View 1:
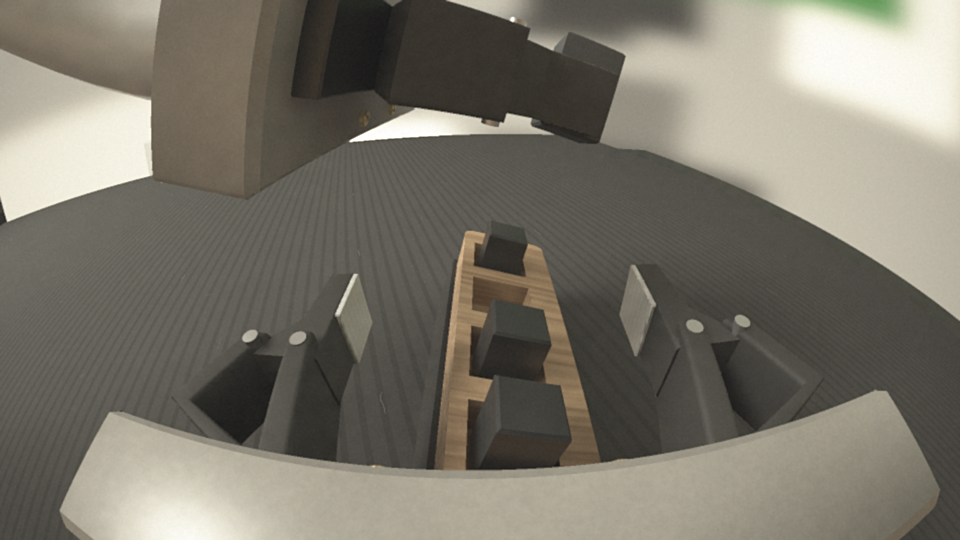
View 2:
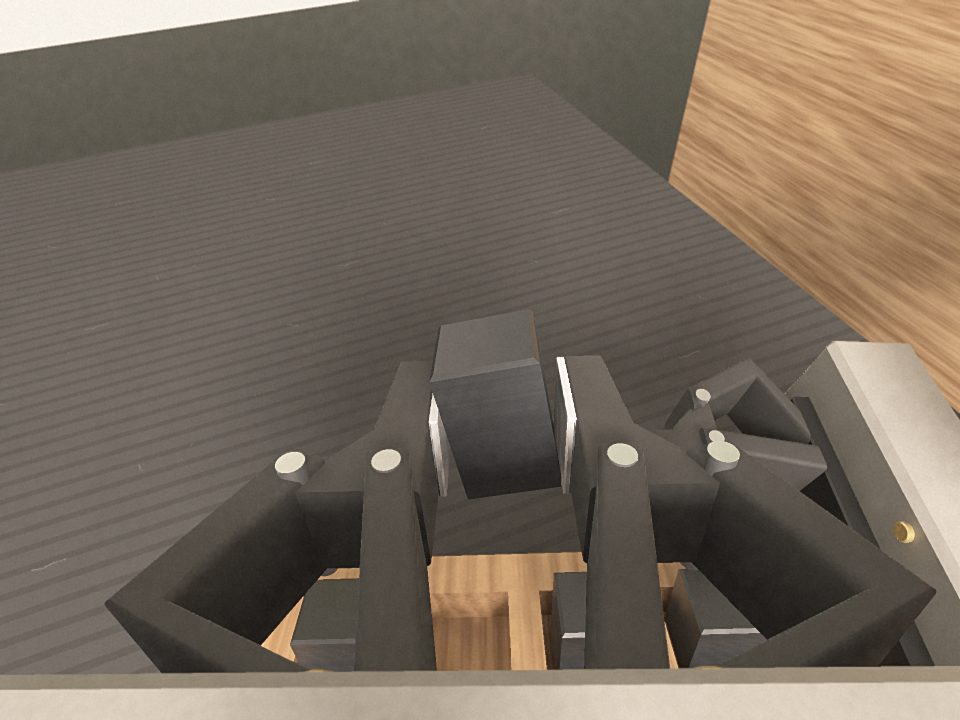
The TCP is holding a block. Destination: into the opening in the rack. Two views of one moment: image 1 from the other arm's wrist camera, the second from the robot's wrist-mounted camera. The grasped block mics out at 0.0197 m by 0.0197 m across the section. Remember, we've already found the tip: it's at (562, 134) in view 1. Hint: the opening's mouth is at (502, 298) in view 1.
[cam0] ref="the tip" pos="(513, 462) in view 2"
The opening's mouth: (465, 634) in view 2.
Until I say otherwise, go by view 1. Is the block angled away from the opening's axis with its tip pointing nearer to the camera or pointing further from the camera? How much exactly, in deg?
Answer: 10° nearer
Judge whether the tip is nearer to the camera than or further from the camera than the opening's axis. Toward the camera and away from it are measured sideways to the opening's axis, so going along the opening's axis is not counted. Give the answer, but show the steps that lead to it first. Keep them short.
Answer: View 1: tip at (562, 134), opening at (502, 298)
View 2: tip at (513, 462), opening at (465, 634)
Let g be the gap along the axis, d the offset away from view 1's camera, and s the offset to the right in view 1
s ≈ 2.0 mm
In view 1 it looks 56.7 mm out along the axis: 0.85 g + 0.52 d = 56.7
In view 2 it looks 15.3 mm across the axis (right is positive): -0.93 d + 0.37 s = 15.3
Solving: g = 76.3 mm, d = -15.7 mm
Answer: nearer
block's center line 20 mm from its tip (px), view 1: (579, 79)
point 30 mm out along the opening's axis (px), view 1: (522, 238)
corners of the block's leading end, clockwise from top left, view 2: (475, 441), (550, 429), (558, 486), (473, 498)
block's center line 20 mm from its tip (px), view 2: (496, 390)
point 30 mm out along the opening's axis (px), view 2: (458, 578)
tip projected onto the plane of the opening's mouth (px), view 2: (516, 638)
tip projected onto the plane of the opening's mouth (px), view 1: (500, 318)
